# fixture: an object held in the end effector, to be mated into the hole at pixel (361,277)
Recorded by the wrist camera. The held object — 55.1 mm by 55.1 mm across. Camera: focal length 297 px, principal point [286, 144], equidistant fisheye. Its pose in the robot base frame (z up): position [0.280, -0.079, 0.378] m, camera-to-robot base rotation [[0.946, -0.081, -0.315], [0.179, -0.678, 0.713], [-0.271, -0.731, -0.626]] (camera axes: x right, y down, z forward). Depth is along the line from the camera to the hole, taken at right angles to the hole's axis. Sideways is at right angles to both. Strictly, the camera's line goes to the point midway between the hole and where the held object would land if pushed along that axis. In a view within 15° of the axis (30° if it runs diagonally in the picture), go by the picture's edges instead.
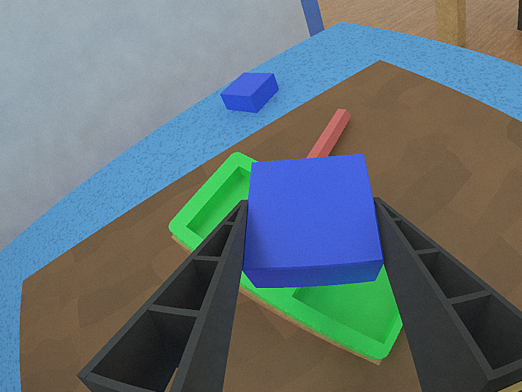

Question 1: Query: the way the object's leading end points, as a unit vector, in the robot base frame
[-0.17, 0.08, -0.98]
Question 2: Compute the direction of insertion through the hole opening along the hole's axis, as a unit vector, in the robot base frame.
[-0.23, 0.10, -0.97]
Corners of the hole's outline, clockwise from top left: [340, 217], [423, 256], [384, 344], [291, 296]
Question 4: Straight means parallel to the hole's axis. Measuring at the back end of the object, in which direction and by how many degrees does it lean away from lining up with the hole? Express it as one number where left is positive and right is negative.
+4°
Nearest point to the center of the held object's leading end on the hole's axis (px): [374, 256]
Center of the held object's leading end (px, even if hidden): [313, 234]
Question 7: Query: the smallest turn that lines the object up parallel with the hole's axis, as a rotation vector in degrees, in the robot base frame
[1, 4, 0]
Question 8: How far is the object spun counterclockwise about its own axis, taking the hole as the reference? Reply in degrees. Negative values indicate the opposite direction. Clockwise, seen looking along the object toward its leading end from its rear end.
33
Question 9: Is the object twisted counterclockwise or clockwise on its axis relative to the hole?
Counterclockwise
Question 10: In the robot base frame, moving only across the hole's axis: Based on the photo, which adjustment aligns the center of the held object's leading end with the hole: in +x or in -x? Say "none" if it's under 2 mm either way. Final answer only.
+x
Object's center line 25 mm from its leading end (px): [310, 209]
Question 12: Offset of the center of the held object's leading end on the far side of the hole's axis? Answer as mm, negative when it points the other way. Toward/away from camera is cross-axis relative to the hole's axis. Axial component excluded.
3
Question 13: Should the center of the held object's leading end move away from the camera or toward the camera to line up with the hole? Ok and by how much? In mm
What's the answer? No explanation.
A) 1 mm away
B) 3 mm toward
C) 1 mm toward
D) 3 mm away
B
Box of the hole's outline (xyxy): [291, 217, 423, 344]
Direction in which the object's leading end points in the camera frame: [0.12, 0.68, 0.72]
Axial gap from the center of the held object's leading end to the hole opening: 39 mm
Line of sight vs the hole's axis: 18 deg
